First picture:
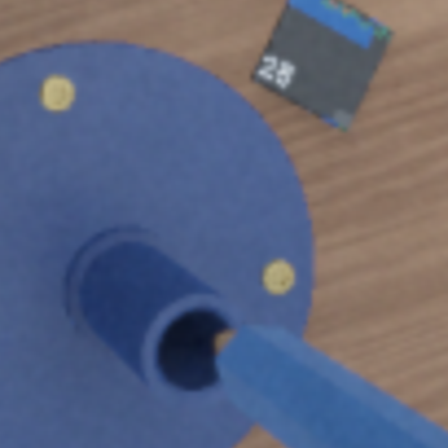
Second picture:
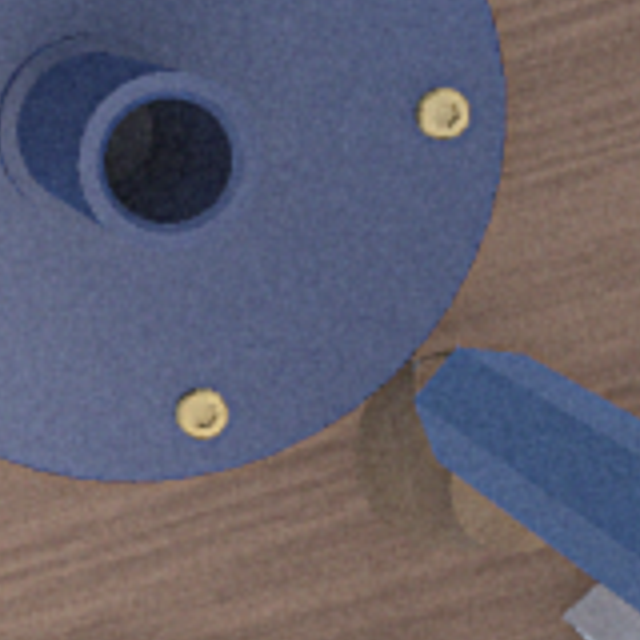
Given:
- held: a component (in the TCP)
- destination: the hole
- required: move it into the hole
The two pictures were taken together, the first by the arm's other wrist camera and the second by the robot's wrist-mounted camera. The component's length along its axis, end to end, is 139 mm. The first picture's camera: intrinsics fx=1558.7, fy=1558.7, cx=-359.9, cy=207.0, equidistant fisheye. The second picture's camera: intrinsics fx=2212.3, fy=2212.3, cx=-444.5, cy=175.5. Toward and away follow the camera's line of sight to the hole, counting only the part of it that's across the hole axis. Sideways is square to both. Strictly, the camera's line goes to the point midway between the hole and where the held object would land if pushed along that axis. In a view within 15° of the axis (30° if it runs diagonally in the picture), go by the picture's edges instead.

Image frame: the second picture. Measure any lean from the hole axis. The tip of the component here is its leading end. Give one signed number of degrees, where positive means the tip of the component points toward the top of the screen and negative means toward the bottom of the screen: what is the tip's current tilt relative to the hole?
2

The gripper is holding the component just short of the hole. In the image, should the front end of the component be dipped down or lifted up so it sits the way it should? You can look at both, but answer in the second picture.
down

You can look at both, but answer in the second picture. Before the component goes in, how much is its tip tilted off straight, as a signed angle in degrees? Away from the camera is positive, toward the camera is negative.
-2°

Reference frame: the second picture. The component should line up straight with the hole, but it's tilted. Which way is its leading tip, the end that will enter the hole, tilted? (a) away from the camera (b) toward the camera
b

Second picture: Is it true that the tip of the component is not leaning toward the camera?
No

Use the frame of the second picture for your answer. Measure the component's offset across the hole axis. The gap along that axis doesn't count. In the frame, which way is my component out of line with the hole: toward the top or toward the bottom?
bottom

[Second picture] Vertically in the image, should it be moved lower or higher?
Higher

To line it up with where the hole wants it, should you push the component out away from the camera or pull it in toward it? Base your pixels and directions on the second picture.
Pull in

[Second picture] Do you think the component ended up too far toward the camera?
No

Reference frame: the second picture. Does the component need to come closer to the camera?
Yes.
